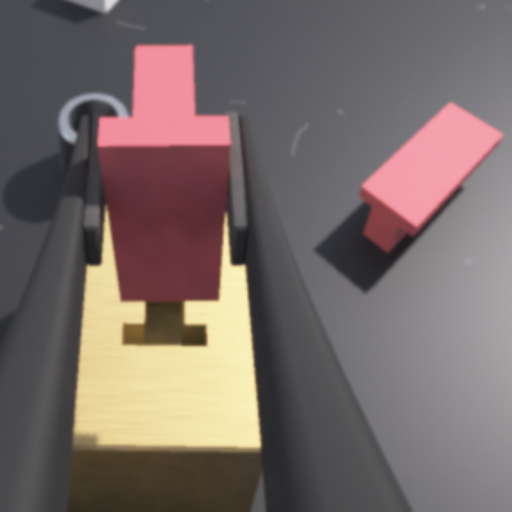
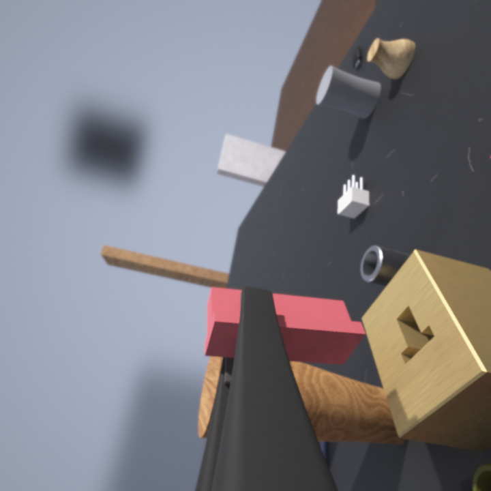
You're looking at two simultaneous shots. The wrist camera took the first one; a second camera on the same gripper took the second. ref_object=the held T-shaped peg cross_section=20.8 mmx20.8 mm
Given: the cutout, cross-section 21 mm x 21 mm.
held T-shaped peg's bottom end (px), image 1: (169, 254)
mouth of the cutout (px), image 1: (164, 304)
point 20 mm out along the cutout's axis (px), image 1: (167, 260)
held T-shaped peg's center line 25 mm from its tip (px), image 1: (167, 193)
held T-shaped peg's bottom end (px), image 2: (345, 328)
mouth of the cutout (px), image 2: (410, 330)
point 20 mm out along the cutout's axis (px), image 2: (369, 321)
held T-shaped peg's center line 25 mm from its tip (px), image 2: (288, 323)
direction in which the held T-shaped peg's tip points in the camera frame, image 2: [0.97, 0.13, 0.21]
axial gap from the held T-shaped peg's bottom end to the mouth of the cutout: 33 mm
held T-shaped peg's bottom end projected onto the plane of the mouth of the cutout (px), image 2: (415, 343)
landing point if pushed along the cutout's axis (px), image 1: (165, 330)
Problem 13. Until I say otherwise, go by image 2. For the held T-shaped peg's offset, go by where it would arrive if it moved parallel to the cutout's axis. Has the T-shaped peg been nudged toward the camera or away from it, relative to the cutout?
Toward it
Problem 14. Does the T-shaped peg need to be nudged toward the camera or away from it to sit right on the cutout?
Away from it
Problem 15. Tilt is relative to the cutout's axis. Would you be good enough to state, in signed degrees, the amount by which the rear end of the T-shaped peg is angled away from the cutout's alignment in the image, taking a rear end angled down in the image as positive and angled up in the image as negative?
+6°
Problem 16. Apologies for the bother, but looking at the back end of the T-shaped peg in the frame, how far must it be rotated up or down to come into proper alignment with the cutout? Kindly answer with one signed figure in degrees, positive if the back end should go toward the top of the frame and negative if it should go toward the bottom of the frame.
+6°
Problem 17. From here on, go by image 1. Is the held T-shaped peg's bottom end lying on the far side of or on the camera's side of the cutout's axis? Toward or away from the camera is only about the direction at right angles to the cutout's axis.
camera's side
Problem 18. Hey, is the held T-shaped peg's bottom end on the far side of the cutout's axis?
no
